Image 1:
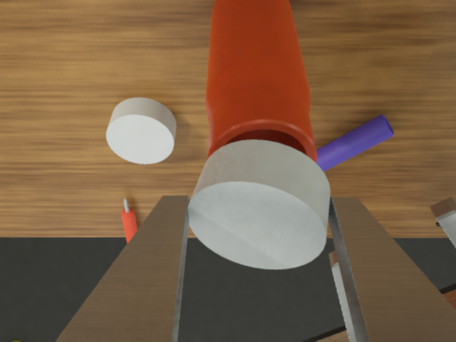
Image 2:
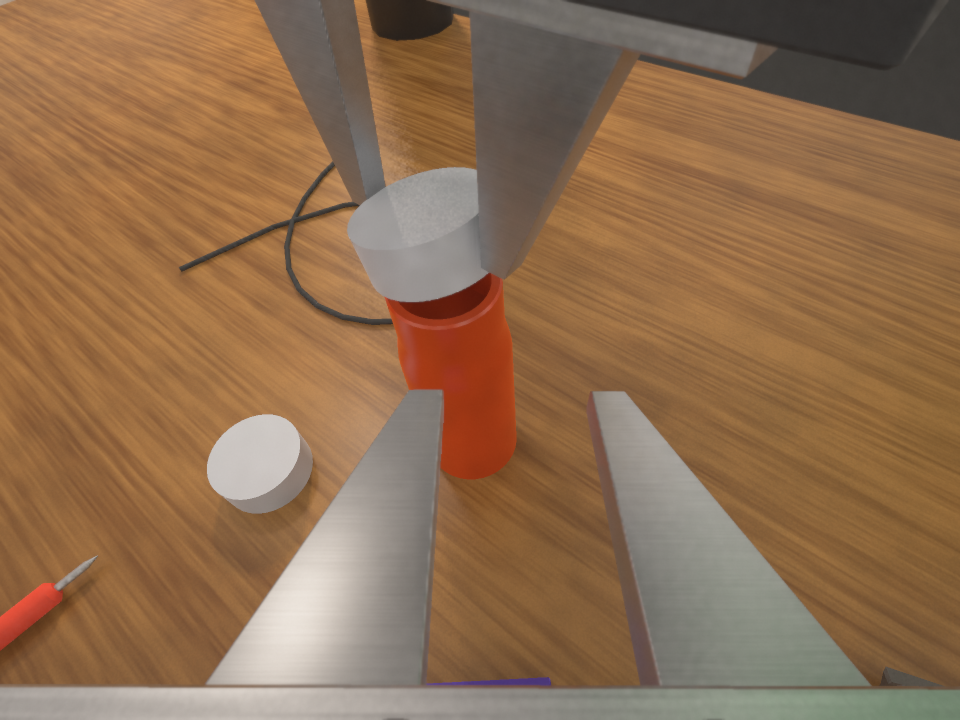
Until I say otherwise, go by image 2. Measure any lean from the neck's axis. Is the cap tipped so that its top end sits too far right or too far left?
left
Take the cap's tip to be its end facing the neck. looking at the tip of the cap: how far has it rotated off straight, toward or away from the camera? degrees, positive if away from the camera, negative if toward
-11°
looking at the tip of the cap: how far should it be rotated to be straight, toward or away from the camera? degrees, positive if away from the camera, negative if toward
+11°
